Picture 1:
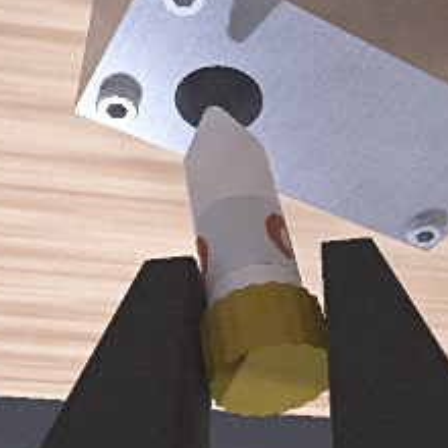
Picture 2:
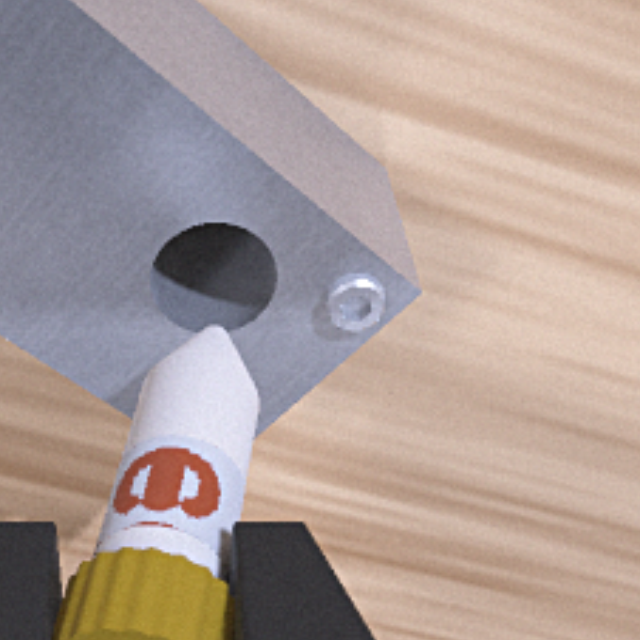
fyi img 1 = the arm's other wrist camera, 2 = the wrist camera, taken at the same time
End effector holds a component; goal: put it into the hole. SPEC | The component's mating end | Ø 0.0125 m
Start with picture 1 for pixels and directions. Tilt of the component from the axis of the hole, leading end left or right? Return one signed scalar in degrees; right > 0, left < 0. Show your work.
Leading end at (213,114)
30 mm back along its center line: (246,258)
If it were straight, that would be at (208,268)
The difference has a component of 37.5 px right
At about 7.48 px/mm, that's 37.5 / 7.48 = 5.0 mm
Its tail end leans asin(5.0 / 30) = 10° that way, so its leading end points left
So: -10

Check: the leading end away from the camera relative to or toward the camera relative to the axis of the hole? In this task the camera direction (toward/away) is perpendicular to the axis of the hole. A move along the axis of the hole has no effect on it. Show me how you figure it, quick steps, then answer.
Picture 1: leading end at (213,114), hole at (218,101)
Picture 2: leading end at (214,337), hole at (213,280)
Let g be the gap along the axis, d the offset away from picture 1's camera, and s the offset to the right in picture 1
s ≈ -0.7 mm
In picture 1 it looks 2.0 mm out along the axis: 0.66 g + 0.75 d = 2.0
In picture 2 it looks 6.1 mm out along the axis: 0.53 g - 0.8 d - 0.28 s = 6.1
Solving: g = 6.5 mm, d = -3.1 mm
So: Toward

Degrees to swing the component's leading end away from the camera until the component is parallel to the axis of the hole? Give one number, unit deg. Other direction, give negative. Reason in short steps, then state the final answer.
If it were straight, the component would be seen about 43° from end-on
It's seen about 40° from end-on
Its tail end leans 43 - 40 = 3° toward the camera, so its leading end points away from the camera
So: -3
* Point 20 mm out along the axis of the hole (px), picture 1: (216,193)
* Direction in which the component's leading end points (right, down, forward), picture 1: [-0.18, -0.78, 0.60]
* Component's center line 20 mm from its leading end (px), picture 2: (187,455)
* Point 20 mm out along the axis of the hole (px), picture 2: (221,388)
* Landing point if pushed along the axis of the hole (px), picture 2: (212,304)
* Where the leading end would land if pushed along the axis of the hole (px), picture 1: (214,86)
